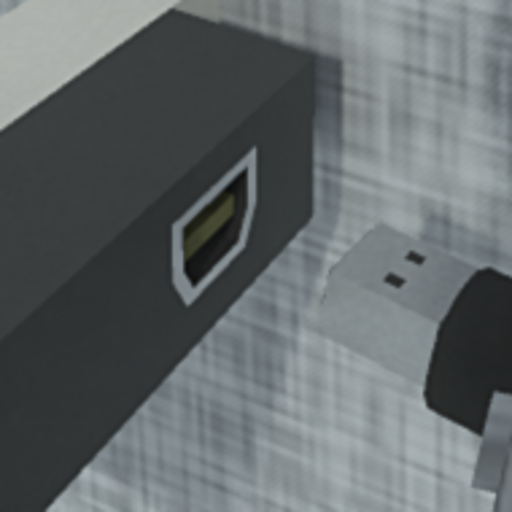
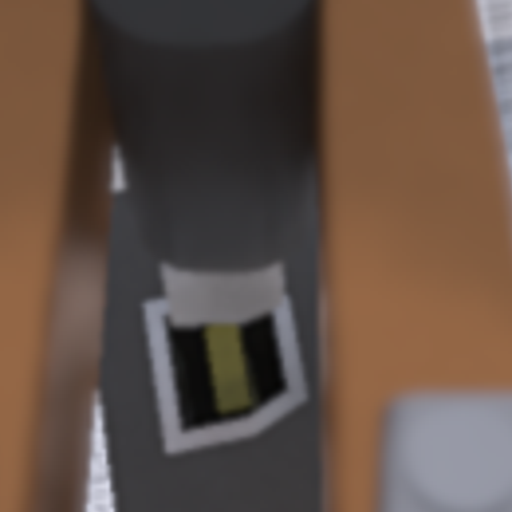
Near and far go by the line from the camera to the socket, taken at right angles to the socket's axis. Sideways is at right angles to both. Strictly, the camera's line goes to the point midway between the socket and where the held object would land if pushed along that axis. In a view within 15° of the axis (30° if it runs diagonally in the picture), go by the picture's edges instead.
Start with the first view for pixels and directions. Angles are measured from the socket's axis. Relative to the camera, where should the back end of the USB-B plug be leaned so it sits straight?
Toward the camera
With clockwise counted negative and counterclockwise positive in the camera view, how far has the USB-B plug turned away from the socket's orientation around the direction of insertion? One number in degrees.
-10°
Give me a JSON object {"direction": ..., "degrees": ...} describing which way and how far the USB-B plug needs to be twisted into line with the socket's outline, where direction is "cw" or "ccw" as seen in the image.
{"direction": "ccw", "degrees": 10}
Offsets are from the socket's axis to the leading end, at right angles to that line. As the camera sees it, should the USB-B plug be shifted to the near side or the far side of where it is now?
the near side
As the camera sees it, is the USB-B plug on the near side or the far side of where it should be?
the far side
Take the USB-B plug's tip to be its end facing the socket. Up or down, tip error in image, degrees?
Up 4°
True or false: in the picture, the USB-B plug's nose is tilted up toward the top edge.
True
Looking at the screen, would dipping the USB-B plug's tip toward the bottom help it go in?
Yes
